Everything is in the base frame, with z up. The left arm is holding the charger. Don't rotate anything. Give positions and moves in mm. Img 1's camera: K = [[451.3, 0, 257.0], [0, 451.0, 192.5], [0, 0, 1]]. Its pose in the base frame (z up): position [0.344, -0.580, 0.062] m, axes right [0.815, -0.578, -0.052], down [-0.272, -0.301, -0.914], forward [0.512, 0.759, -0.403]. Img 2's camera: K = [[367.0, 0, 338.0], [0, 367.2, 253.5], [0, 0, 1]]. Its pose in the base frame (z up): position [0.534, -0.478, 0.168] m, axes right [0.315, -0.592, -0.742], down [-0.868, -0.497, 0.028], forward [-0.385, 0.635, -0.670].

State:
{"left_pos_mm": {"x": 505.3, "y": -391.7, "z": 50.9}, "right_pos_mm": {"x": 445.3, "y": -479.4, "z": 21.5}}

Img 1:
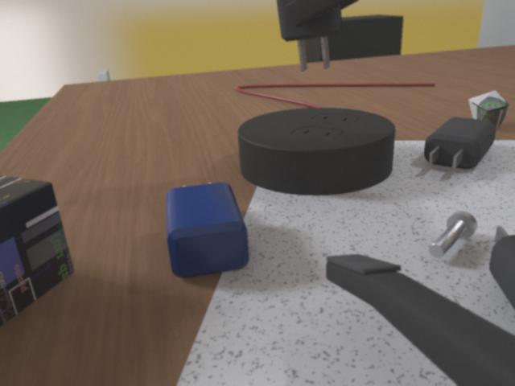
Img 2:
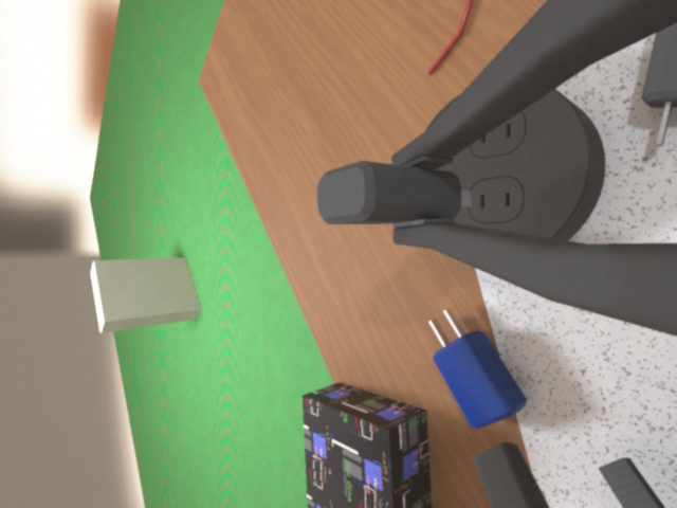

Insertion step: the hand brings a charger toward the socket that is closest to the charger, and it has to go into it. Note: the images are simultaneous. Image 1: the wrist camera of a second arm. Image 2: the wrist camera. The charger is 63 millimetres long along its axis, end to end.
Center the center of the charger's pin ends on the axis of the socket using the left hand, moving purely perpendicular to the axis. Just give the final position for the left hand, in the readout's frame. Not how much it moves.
{"x": 507.5, "y": -390.4, "z": 50.9}
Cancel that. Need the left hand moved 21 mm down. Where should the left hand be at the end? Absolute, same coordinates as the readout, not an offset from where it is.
{"x": 505.3, "y": -391.7, "z": 29.9}
